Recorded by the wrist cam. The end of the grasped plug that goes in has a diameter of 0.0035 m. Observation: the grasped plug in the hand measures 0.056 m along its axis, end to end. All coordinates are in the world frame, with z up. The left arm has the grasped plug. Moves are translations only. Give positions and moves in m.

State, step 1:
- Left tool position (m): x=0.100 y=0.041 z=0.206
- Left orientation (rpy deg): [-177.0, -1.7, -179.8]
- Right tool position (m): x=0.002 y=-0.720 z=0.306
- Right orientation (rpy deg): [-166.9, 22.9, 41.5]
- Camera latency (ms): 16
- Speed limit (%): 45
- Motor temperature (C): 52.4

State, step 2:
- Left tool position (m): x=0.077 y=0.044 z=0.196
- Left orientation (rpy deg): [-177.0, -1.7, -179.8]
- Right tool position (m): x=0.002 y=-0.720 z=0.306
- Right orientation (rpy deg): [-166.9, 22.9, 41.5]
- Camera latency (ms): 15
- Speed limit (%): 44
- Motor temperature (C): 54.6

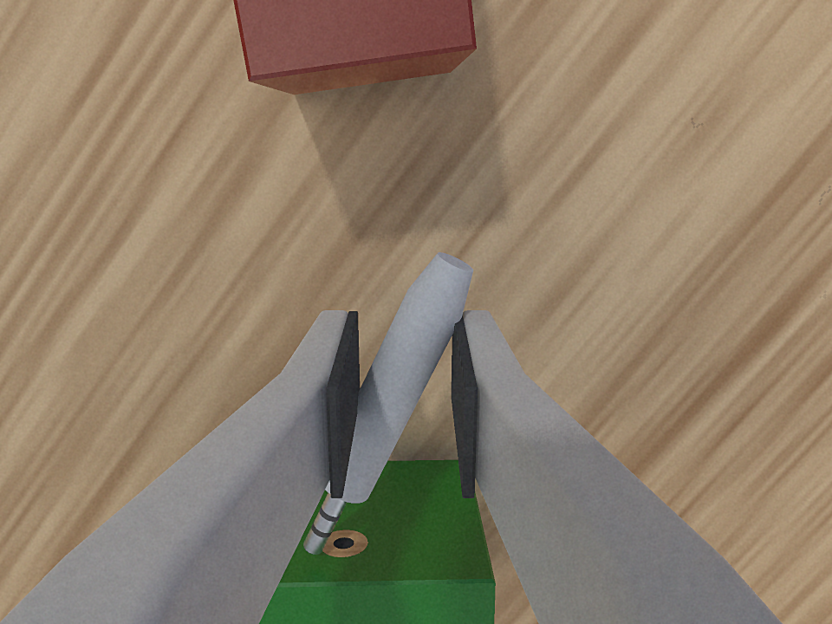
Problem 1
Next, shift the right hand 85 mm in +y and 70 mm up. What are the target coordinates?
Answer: x=0.002 y=-0.635 z=0.376

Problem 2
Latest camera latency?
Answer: 15 ms
